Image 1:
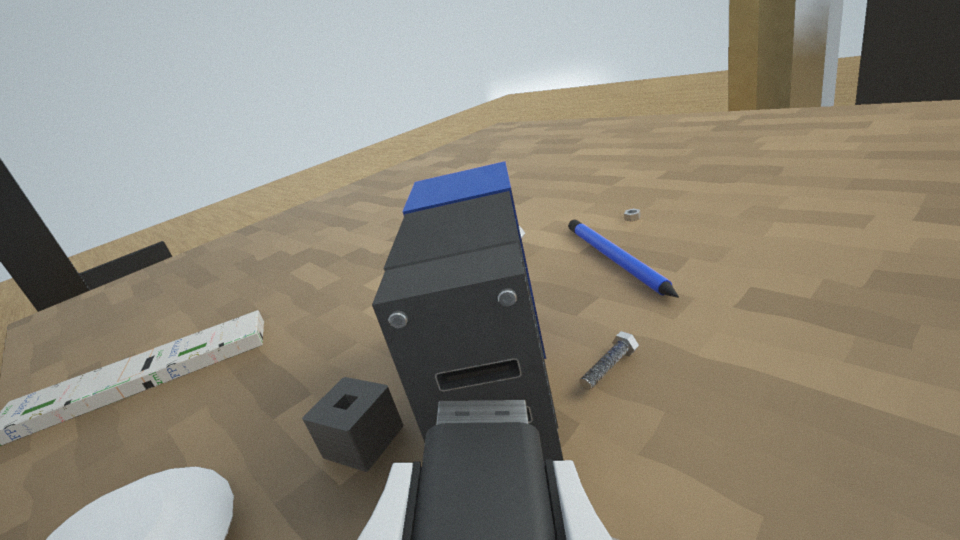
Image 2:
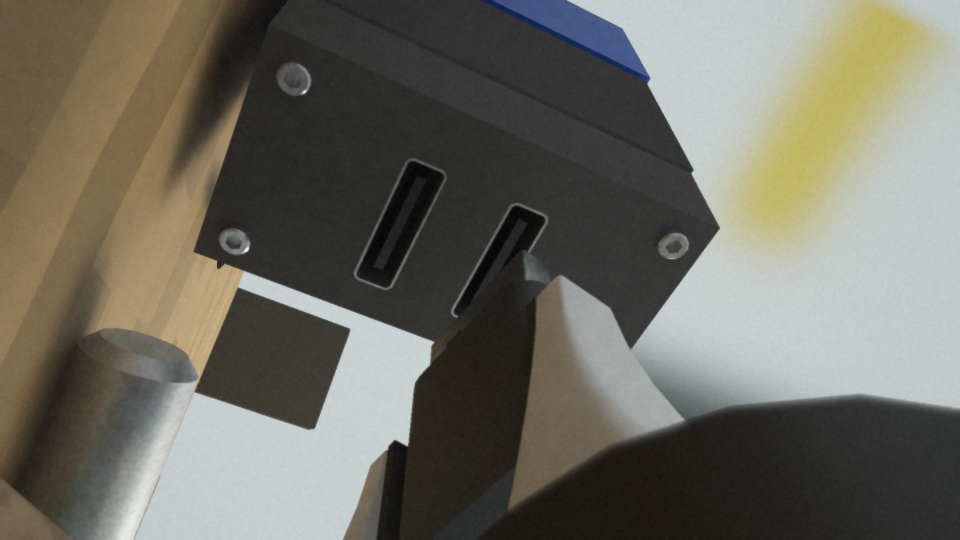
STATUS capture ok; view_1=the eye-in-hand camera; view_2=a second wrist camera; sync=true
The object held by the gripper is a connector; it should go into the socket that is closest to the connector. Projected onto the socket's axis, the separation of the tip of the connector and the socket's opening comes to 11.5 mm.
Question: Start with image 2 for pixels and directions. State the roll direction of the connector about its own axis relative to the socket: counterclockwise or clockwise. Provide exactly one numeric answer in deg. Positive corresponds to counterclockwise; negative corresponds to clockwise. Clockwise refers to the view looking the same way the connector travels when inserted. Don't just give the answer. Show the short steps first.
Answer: Across its tip, its midline runs from [474, 298] to [501, 316]
Matched to the socket, that would run from [472, 301] to [503, 313]
So it's rolled about 12° clockwise
So: -12
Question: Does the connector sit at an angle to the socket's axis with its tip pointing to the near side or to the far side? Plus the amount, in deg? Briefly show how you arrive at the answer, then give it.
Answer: If it were straight, the connector would be seen about 35° from end-on
It's seen about 35° from end-on
Its back end leans 35 - 35 = 0°
So: 0°
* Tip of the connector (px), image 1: [482, 407]
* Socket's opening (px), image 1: [478, 375]
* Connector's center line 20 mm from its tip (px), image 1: [482, 470]
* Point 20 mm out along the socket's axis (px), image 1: [478, 427]
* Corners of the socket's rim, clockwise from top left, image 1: [435, 374], [516, 359], [520, 375], [441, 390]
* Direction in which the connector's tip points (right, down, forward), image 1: [-0.01, -0.45, 0.89]
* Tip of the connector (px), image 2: [488, 307]
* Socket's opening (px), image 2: [497, 267]
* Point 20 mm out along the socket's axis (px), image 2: [501, 343]
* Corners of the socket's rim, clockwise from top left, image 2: [513, 203], [547, 217], [483, 325], [451, 313]
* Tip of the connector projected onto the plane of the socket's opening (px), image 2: [487, 266]
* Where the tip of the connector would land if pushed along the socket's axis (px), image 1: [481, 379]
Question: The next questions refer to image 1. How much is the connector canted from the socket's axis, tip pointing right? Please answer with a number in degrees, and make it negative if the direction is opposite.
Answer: 0
